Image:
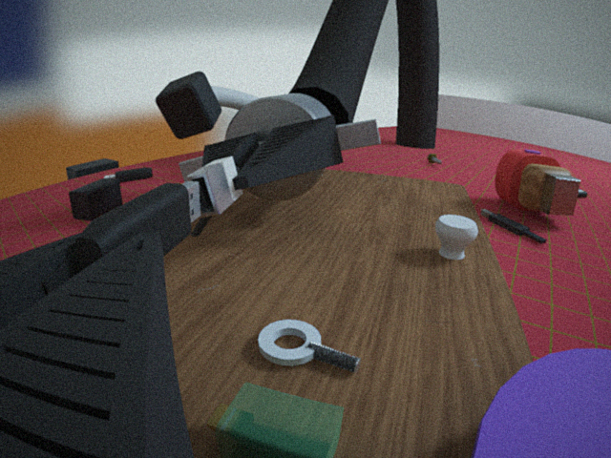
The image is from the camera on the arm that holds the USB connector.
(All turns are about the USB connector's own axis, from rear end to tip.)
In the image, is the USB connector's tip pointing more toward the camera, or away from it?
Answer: away
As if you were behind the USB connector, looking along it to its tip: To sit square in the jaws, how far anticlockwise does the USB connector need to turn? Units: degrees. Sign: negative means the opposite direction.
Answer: 4
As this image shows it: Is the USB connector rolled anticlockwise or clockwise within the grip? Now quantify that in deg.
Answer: clockwise, 4 degrees
